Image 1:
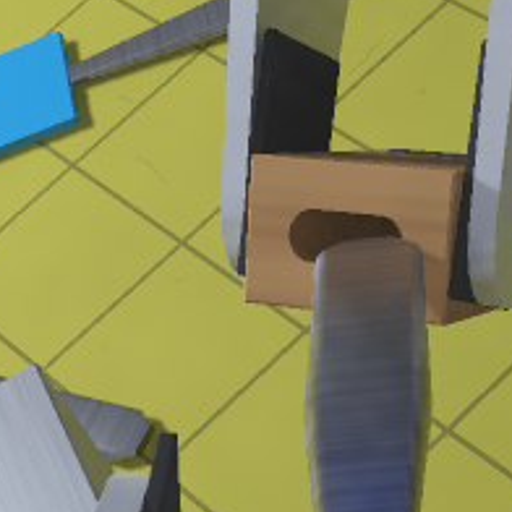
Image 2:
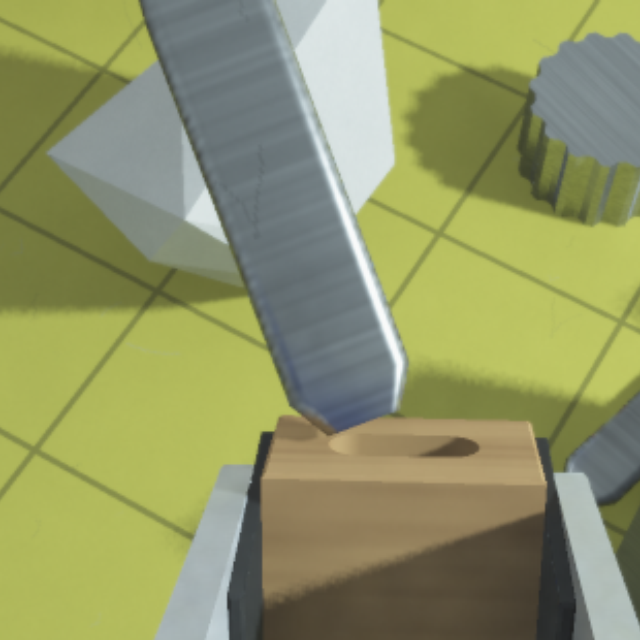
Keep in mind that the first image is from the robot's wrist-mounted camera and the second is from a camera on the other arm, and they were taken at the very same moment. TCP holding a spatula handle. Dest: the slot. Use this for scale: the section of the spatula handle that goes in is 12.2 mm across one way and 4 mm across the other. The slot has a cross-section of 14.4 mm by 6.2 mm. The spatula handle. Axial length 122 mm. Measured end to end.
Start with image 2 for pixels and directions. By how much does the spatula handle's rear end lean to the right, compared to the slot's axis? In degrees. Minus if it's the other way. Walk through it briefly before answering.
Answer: Leading end at (364, 423)
30 mm back along its center line: (251, 121)
If it were straight, that would be at (369, 93)
The difference has a component of 123.6 px to the left
At about 11.12 px/mm, that's 123.6 / 11.12 = 11.1 mm
Its rear end leans asin(11.1 / 30) = 22° that way, so its leading end points to the right
=> -22
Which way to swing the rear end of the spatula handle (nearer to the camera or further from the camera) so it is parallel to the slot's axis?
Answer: Nearer
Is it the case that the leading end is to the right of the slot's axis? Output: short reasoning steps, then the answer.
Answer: Leading end at (364, 423), slot at (404, 445)
Gap along the axis ≈ 2.0 mm
Pushed straight in, it lands at (364, 442)
Its miss has a component of 40.1 px to the left
Scale that way ≈ 10.5 px/mm
Offset = 40.1 / 10.5 = 3.8 mm
=> No
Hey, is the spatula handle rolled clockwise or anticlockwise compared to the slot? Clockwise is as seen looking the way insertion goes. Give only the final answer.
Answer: Anticlockwise
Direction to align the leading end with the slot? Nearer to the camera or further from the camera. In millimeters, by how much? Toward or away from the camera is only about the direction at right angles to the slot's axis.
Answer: Nearer, 0.5 mm
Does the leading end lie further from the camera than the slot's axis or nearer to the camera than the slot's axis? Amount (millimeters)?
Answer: Further, 0.5 mm
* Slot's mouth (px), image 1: (345, 239)
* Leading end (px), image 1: (369, 247)
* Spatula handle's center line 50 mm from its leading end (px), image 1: (367, 457)
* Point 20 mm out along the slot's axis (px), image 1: (272, 250)
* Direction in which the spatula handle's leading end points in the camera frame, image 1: [0.04, -0.53, 0.85]
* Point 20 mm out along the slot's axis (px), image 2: (409, 234)
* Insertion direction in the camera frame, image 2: [-0.02, 0.92, 0.38]
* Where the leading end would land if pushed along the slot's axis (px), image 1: (375, 246)
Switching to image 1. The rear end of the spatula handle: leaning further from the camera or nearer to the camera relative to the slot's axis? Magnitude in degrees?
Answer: Nearer, 19°
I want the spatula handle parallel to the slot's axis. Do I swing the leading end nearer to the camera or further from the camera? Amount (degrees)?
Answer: Nearer, 19°
